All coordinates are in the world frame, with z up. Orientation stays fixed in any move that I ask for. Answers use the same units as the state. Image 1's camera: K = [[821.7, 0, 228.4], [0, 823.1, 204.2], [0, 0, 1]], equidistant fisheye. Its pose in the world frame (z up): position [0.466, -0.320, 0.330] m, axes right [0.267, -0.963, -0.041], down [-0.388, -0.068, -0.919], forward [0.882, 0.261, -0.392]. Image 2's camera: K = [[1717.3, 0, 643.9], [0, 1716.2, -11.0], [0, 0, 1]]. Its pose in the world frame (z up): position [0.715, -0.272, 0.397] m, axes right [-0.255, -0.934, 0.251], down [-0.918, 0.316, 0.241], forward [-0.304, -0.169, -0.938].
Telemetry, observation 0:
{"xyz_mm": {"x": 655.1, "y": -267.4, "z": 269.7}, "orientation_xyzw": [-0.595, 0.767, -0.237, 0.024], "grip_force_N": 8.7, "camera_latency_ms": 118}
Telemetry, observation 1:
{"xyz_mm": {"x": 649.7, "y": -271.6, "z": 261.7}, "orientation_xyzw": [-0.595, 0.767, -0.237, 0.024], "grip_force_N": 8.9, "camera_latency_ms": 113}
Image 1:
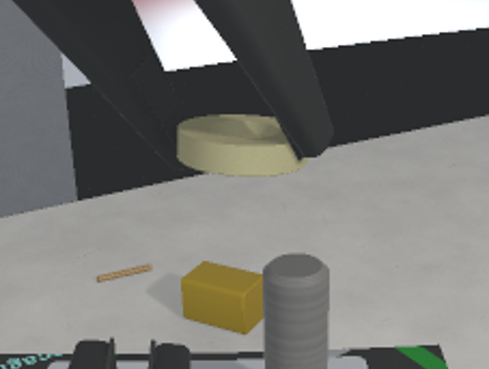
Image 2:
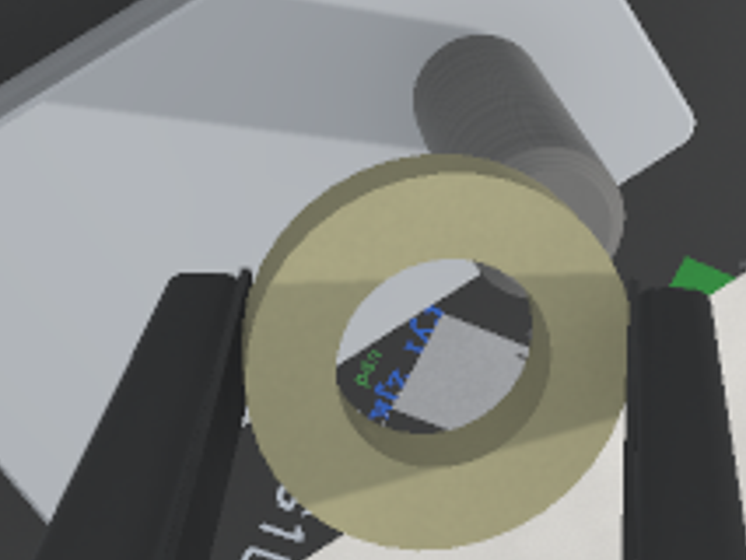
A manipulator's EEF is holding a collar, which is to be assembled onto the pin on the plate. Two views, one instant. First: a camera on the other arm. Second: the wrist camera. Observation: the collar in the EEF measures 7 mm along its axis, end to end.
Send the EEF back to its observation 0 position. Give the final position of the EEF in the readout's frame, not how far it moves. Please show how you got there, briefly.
Now at {"x": 649.7, "y": -271.6, "z": 261.7}
Move by {"x": 5.4, "y": 4.2, "z": 8.0}
x: 649.7 + 5.4 = 655.1
y: -271.6 + 4.2 = -267.4
z: 261.7 + 8.0 = 269.7
So: {"x": 655.1, "y": -267.4, "z": 269.7}

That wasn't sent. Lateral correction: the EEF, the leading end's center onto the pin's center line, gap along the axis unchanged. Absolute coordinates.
{"x": 643.8, "y": -285.9, "z": 261.7}

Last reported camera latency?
113 ms

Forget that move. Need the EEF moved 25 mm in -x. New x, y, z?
{"x": 624.7, "y": -271.6, "z": 261.7}
